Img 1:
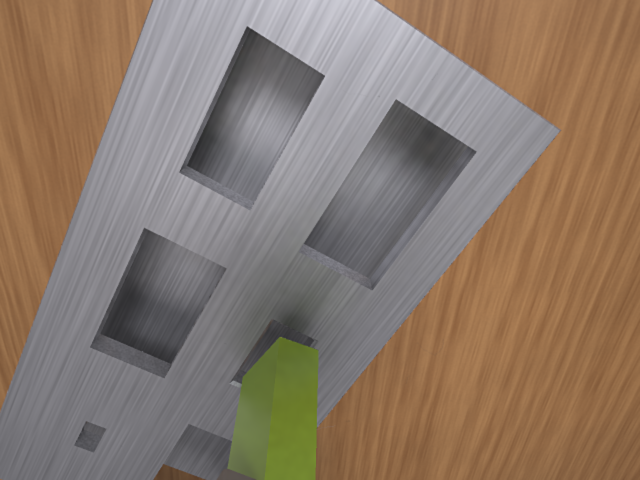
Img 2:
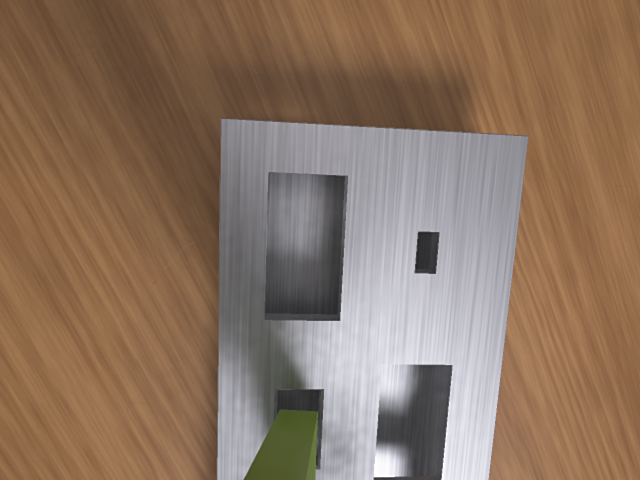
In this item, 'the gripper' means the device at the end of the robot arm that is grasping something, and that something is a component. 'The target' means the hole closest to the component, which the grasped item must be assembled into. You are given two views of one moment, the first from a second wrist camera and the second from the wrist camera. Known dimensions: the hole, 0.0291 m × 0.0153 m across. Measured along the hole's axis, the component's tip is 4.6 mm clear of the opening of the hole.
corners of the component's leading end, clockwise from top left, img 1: (280, 336), (315, 349), (277, 384), (245, 374)
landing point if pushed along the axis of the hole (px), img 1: (280, 353)
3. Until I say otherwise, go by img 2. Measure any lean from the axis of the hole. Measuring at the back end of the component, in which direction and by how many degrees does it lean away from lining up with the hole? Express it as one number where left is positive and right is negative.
+7°
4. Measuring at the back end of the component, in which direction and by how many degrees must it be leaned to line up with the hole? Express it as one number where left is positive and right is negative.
-7°
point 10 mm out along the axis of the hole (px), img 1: (269, 384)
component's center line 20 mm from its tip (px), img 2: (290, 475)
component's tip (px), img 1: (279, 362)
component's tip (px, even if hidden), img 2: (297, 450)
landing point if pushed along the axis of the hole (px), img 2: (296, 442)
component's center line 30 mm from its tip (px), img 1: (269, 462)
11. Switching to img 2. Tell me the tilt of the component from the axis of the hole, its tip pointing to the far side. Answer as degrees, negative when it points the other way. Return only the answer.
+17
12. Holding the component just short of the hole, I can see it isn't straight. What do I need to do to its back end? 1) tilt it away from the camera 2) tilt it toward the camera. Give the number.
1
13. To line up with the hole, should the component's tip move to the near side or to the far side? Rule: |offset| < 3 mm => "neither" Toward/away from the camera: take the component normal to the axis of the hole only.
near side
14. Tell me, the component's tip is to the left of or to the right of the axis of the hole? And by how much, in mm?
left, 0.7 mm
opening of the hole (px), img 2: (298, 429)
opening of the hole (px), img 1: (272, 362)
